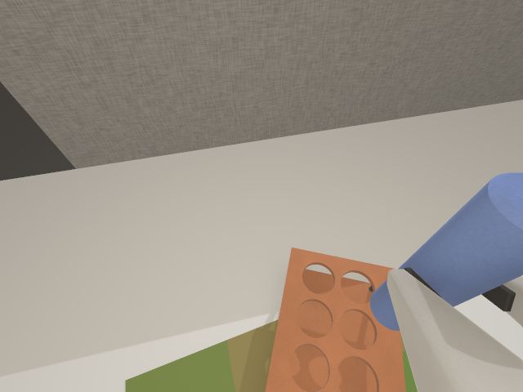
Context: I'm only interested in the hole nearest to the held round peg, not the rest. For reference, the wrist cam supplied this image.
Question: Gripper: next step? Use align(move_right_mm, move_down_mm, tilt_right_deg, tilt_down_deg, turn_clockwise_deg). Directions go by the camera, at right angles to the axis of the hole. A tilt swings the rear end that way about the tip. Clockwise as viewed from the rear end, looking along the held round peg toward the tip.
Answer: align(-0.1, -1.3, 0, 0, 0)
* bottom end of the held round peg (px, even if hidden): (389, 309)
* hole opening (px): (357, 328)
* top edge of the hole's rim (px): (353, 308)
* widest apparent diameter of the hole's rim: 44 px
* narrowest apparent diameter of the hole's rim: 34 px
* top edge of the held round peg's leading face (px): (384, 292)
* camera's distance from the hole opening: 20.5 cm
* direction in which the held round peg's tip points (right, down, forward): [0.03, 0.62, 0.78]
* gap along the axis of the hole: 56.5 mm
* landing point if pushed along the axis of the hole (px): (358, 330)
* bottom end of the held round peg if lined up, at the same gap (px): (388, 306)
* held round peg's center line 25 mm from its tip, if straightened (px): (411, 293)
